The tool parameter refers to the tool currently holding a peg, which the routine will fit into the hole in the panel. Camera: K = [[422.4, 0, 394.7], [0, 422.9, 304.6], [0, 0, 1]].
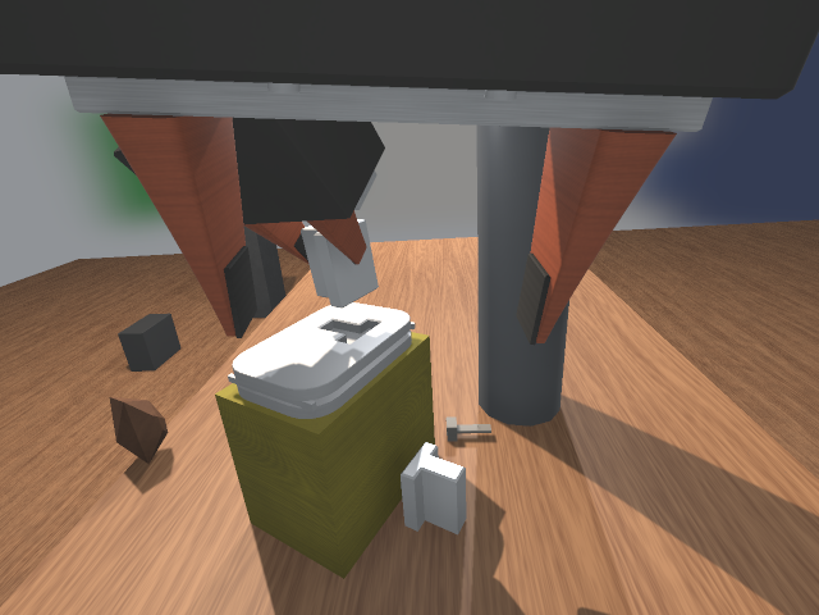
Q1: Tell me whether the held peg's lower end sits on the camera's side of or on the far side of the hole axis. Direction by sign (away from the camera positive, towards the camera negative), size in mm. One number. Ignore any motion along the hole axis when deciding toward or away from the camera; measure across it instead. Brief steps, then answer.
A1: Leading end at (342, 295), hole at (345, 327)
Gap along the axis ≈ 24.4 mm
Pushed straight in, it lands at (347, 329)
Its miss has a component of 2.0 px towards the camera
Scale that way ≈ 0.6 px/mm
Offset = 2.0 / 0.6 = 3.3 mm
Answer: -3.3
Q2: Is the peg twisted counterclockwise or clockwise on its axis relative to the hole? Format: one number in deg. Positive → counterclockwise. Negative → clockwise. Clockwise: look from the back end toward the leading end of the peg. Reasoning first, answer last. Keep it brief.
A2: Across its leading end, its midline runs from (324, 305) to (359, 286)
Matched to the hole, that would run from (327, 305) to (356, 286)
So it's rolled about 7° clockwise
Answer: -7
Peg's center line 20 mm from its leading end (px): (336, 266)
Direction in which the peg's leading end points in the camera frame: [0.17, 0.91, 0.37]
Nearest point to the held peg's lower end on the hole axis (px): (340, 294)
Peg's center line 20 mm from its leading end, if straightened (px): (338, 266)
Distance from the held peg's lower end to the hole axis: 3.5 mm
